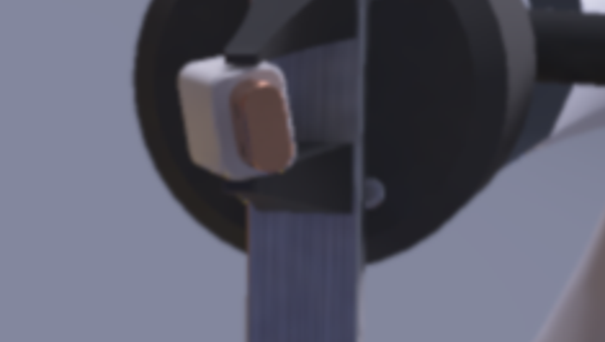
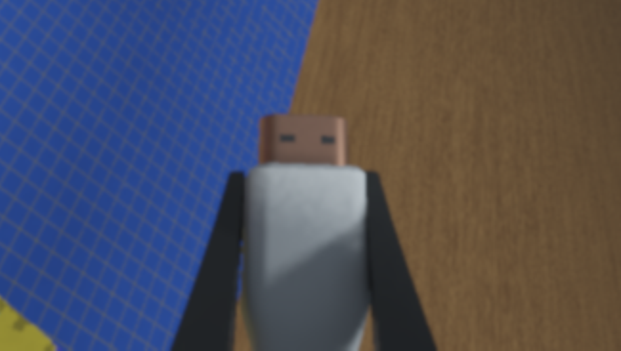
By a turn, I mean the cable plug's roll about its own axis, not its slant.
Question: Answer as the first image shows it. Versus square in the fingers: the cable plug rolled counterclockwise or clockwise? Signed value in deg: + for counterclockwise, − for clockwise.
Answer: 11
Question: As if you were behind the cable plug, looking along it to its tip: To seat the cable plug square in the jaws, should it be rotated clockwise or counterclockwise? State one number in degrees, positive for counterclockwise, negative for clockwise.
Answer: 11
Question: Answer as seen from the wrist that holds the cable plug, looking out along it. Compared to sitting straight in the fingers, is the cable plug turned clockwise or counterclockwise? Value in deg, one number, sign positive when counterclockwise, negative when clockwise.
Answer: -11
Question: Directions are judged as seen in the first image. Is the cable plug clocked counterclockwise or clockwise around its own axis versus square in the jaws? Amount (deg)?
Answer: 11° counterclockwise
